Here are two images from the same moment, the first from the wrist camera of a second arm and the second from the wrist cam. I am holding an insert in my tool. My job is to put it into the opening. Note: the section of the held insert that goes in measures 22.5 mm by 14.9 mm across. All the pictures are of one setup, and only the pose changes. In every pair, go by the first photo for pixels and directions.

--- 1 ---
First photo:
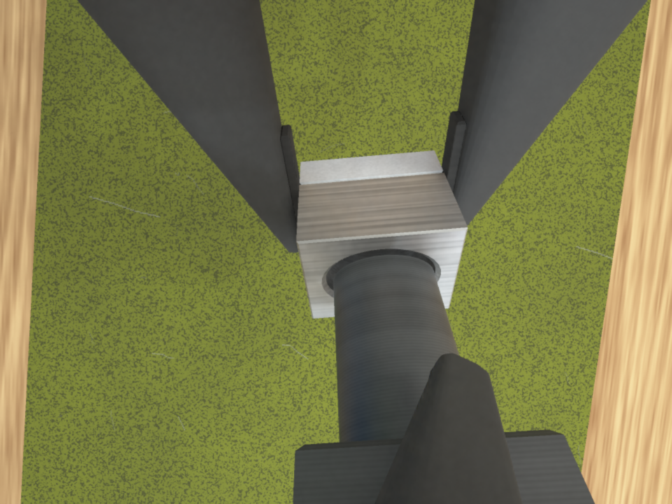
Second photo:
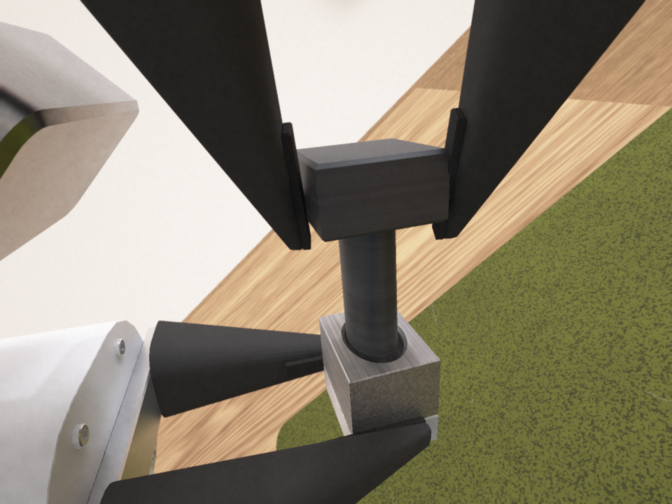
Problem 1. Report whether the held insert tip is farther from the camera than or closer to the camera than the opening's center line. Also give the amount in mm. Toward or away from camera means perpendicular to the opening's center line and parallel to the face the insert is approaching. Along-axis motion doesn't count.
0.4 mm closer
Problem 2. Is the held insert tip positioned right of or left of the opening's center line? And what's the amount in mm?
0.5 mm right
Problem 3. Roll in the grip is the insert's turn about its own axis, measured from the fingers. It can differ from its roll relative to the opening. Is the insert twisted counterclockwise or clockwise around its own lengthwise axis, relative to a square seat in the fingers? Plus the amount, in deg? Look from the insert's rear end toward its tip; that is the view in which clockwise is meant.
15° counterclockwise
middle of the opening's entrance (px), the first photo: (381, 279)
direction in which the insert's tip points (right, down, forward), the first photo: [-0.03, -0.70, 0.72]
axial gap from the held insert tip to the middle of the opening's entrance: 0.2 mm

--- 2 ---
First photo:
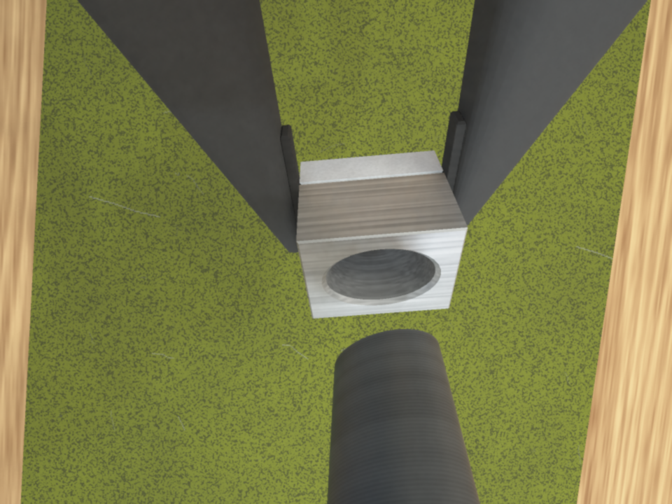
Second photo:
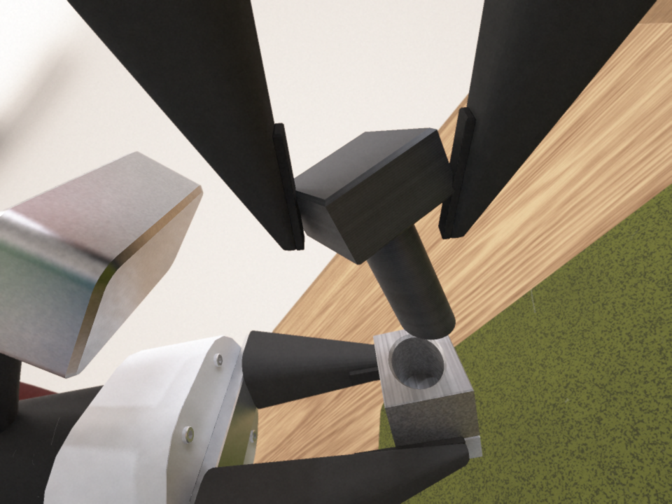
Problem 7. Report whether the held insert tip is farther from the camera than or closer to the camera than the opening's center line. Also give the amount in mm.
5.1 mm farther
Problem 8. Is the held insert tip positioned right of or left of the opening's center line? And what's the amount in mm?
1.6 mm left
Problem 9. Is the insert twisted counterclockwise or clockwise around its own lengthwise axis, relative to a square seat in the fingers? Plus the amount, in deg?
27° counterclockwise
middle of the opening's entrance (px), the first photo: (381, 279)
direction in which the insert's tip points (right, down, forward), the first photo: [0.04, -0.54, 0.84]
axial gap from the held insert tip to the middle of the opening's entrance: 16.7 mm

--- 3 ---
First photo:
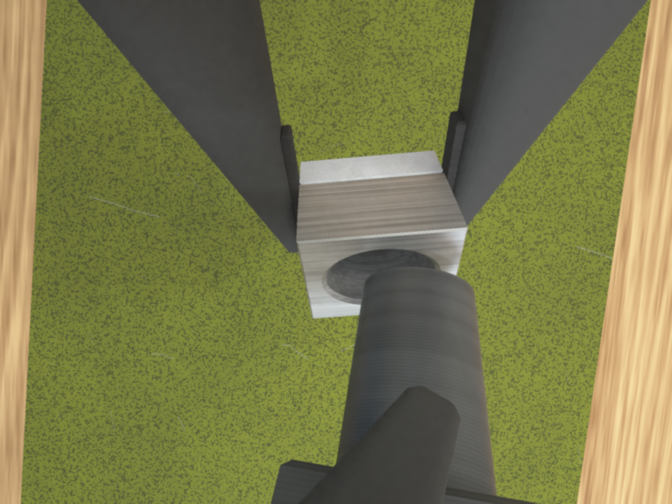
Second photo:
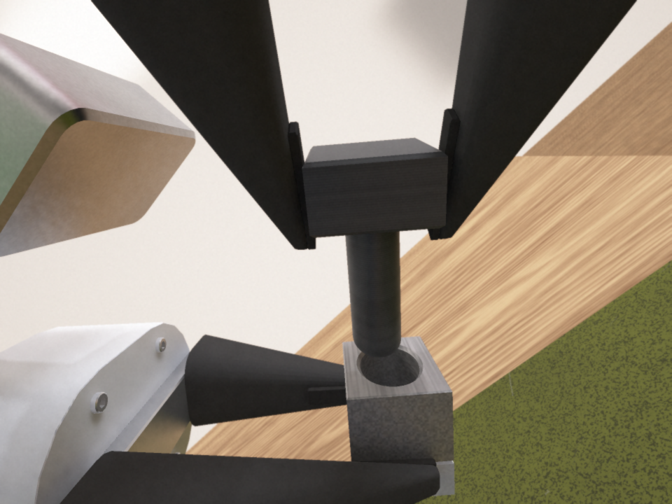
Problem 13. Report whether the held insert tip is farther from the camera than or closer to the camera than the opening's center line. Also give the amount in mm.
1.3 mm closer
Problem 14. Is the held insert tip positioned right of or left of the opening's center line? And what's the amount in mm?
7.2 mm right
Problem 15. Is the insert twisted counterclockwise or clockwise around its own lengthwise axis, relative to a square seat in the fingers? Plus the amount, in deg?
0°
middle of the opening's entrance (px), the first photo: (381, 279)
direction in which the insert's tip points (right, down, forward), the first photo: [0.17, -0.70, 0.69]
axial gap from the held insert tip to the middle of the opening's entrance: 6.2 mm
